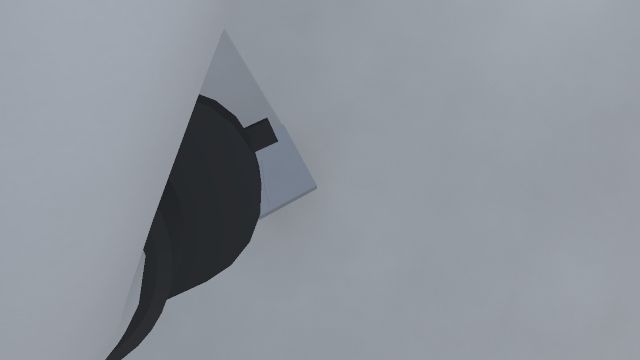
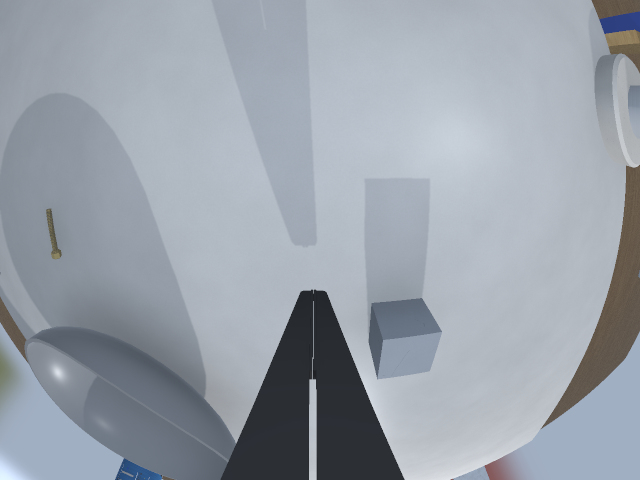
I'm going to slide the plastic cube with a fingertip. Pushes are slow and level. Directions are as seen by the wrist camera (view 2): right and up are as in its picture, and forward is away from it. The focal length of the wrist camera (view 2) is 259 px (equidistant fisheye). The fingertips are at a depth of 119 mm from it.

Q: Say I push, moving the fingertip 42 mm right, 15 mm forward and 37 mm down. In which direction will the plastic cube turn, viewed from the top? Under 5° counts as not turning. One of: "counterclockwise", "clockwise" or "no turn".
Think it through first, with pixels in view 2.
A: The push goes from [313, 295] to [389, 350].
In view 2, it goes mostly right.
The center of mass is at [401, 338]. Projected to the push's height, it's at [399, 334].
The push's line passes below the center of mass.
Pushing right, below the center of mass, turns it counterclockwise.
Answer: counterclockwise

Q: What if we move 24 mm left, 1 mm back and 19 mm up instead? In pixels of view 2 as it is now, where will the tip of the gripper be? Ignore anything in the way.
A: [260, 254]
